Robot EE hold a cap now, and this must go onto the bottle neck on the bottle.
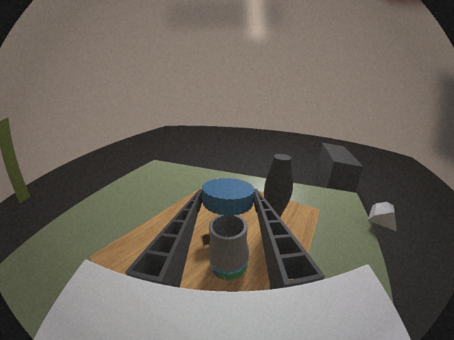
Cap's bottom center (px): [227, 201]
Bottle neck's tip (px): [228, 225]
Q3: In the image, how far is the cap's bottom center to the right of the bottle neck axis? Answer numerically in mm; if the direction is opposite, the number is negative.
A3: 0.0
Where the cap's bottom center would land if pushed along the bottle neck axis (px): [228, 226]
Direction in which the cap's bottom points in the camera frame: [-0.04, 0.95, 0.30]
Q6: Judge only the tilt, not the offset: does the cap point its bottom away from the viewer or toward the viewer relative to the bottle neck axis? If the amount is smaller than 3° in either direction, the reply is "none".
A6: Toward
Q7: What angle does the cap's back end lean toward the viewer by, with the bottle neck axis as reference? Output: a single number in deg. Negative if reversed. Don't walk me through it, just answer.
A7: -8
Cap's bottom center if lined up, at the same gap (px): [227, 201]
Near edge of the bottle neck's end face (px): [228, 239]
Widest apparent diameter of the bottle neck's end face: 37 px
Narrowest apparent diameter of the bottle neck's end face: 26 px
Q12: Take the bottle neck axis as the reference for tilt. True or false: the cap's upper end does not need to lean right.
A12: true
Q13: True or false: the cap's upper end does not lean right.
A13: false
